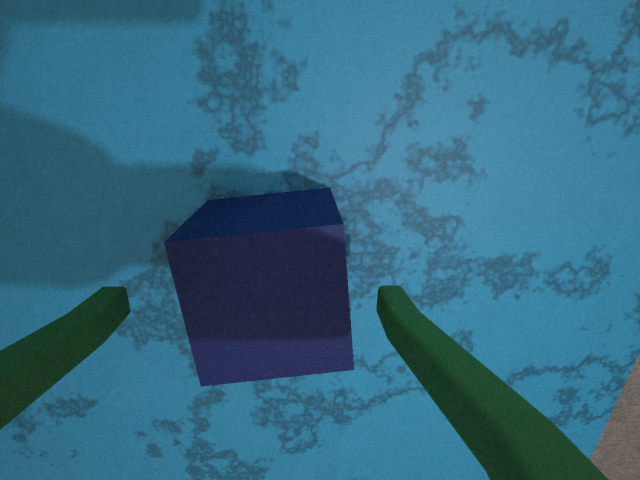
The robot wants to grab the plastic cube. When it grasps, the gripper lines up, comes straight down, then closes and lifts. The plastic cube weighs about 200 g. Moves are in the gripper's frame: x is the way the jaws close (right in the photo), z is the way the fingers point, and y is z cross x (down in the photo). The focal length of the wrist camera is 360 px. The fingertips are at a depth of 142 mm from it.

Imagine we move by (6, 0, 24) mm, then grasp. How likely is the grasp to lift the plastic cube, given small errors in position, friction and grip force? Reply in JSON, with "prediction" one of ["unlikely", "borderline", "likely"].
{"prediction": "likely"}

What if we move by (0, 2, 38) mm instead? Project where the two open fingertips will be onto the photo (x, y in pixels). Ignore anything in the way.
(164, 266) and (362, 266)

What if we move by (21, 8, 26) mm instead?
(203, 287) and (409, 286)

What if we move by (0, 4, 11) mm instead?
(142, 296) and (371, 295)

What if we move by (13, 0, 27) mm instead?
(185, 270) and (393, 270)

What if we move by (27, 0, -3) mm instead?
(197, 304) and (446, 303)

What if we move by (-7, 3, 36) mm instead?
(148, 268) and (348, 268)
